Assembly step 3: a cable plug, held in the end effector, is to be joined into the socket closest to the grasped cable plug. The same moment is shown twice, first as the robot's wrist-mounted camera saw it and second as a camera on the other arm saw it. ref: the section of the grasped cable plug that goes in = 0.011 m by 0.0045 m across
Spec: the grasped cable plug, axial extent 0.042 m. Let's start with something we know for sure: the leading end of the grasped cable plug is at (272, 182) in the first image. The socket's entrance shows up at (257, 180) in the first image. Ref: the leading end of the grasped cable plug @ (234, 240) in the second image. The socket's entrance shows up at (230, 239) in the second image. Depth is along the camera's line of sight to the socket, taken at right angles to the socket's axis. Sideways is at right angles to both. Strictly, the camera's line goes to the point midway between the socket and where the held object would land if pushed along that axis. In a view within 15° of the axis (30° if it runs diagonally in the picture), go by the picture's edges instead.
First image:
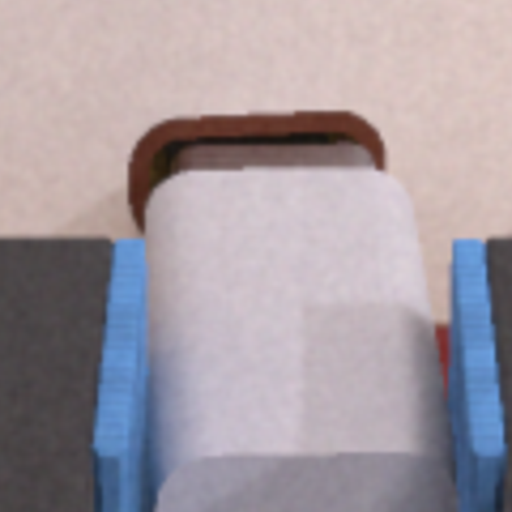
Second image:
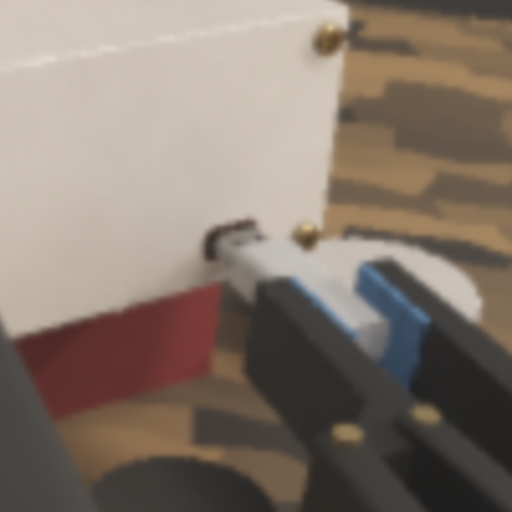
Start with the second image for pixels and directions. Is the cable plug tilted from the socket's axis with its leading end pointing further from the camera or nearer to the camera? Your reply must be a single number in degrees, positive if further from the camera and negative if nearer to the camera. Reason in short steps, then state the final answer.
If it were straight, the cable plug would be seen about 47° from end-on
It's seen about 45° from end-on
Its back end leans 47 - 45 = 2° nearer to the camera, so its leading end points further from the camera
So: 2

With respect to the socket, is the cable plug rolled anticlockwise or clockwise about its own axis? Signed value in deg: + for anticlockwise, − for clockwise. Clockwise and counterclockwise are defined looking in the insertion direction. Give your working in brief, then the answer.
Across its leading end, its midline runs from (233, 250) to (236, 229)
Matched to the socket, that would run from (233, 250) to (236, 229)
So it's rolled about 0°
So: 0

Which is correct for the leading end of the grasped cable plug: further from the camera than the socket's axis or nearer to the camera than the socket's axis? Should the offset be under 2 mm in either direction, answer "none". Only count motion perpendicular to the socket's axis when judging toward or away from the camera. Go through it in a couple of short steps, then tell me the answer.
The second image: leading end at (234, 240), socket at (230, 239)
The first image: leading end at (272, 182), socket at (257, 180)
Let g be the gap along the axis, d the offset away from the second image's camera, and s the offset downward in the second image
s ≈ -0.5 mm
In the second image it looks 0.8 mm out along the axis: 0.73 g + 0.68 d = 0.8
In the first image it looks 0.7 mm across the axis (right is positive): 0.57 d - 0.82 s = 0.7
Solving: g = 0.6 mm, d = 0.5 mm
So: none

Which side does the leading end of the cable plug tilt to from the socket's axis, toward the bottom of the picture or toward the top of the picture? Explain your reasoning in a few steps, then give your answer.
Leading end at (234, 240)
10 mm back along its center line: (262, 263)
If it were straight, that would be at (266, 260)
The difference has a component of 4.7 px toward the bottom of the picture
At about 5.2 px/mm, that's 4.7 / 5.2 = 0.9 mm
Its back end leans asin(0.9 / 10) = 5° that way, so its leading end points toward the top of the picture
So: Up

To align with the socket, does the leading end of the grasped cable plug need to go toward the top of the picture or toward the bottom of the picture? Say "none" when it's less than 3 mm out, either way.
none

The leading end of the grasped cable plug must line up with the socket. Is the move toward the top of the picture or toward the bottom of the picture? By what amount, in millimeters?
0.5 mm down
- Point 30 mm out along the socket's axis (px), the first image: (335, 397)
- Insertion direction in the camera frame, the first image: [-0.13, -0.41, 0.90]
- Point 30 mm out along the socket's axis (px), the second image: (328, 305)
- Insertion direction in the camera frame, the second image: [-0.54, -0.46, 0.71]
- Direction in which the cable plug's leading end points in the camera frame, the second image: [-0.46, -0.51, 0.73]
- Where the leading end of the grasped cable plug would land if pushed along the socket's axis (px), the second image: (232, 238)
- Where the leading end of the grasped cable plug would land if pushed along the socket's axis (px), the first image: (270, 178)

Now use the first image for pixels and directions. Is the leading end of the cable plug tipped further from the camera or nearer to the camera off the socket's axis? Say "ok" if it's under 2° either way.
ok
